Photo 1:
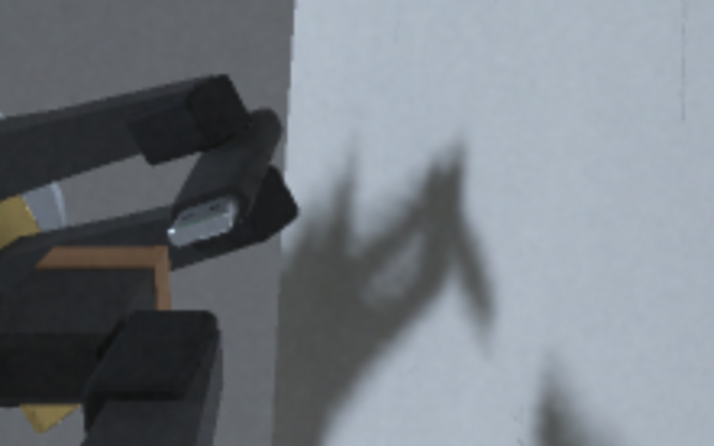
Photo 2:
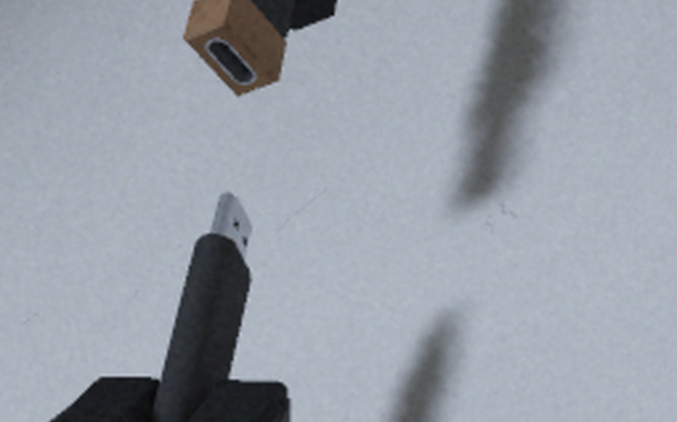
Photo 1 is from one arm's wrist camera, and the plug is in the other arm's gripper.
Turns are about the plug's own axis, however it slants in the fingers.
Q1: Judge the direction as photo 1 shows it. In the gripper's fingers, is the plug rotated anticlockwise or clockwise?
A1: clockwise
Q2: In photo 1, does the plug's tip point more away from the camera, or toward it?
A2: toward
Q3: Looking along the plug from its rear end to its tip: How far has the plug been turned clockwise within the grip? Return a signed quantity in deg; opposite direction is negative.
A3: -7.3
